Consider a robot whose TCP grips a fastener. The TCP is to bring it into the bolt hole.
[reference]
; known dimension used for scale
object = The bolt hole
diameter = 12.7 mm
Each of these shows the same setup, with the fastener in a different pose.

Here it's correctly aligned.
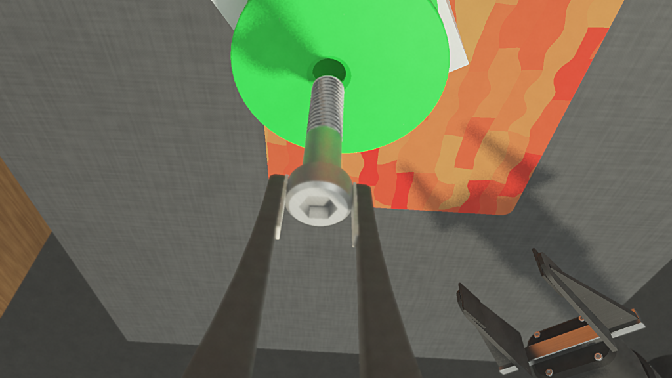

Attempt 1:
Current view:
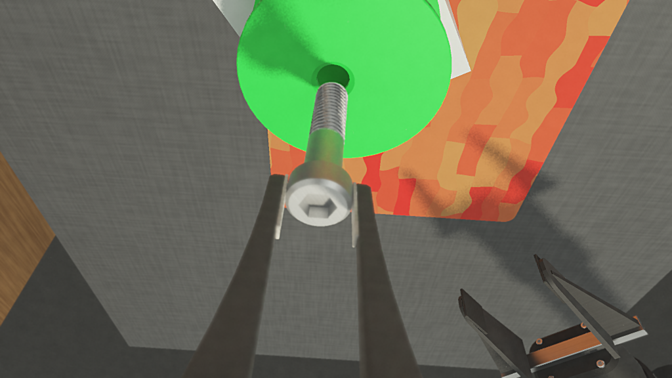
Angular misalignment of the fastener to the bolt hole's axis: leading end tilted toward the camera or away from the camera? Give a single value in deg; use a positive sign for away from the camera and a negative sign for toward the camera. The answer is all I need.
2
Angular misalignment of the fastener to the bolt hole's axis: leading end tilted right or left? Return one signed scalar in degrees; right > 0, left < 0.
1
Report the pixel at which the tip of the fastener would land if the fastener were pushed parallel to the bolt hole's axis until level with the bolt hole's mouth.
(333, 81)
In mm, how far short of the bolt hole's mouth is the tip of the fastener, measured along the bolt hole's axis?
9.3 mm
